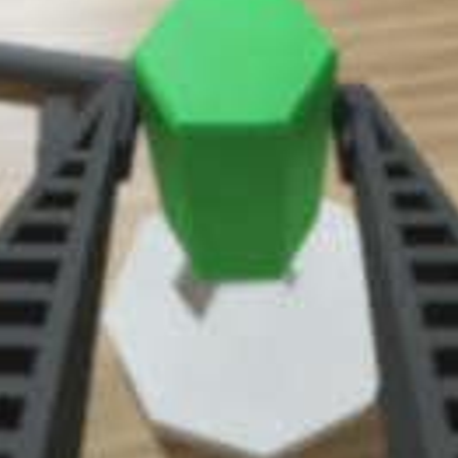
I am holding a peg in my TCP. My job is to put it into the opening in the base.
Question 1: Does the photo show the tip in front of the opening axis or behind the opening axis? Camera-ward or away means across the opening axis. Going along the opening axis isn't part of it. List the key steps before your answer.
Tip at (241, 220), opening at (235, 280)
Gap along the axis ≈ 58.7 mm
Pushed straight in, it lands at (240, 312)
Its miss has a component of 32.5 px toward the viewer
Scale that way ≈ 3.34 px/mm
Offset = 32.5 / 3.34 = 9.7 mm
=> In front

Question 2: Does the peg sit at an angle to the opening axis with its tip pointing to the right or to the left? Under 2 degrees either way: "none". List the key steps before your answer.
Tip at (241, 220)
50 mm back along its center line: (235, 92)
If it were straight, that would be at (242, 92)
The difference has a component of 7.3 px to the left
At about 5.87 px/mm, that's 7.3 / 5.87 = 1.2 mm
Its rear end leans asin(1.2 / 50) = 1° that way, so its tip points to the right
=> none

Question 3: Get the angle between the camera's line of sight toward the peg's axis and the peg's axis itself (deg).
26
